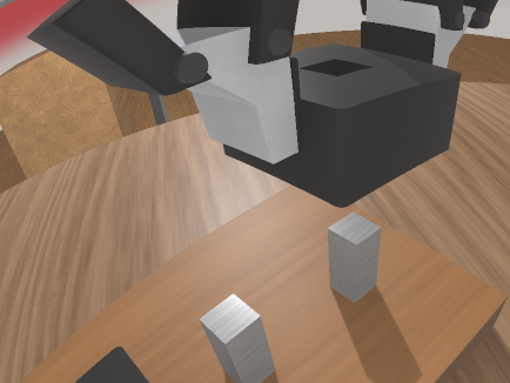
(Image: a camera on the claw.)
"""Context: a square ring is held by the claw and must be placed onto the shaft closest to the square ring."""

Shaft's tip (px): [354, 227]
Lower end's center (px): [337, 145]
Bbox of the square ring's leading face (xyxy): [221, 106, 451, 211]
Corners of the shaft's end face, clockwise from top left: [327, 228], [353, 212], [381, 227], [356, 244]
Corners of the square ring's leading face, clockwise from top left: [221, 154], [334, 106], [451, 148], [342, 211]
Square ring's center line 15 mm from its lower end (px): [336, 92]
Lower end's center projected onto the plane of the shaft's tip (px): [338, 227]
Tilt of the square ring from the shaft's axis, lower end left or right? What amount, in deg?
0 degrees
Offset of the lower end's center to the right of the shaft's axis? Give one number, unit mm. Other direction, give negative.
-4.8
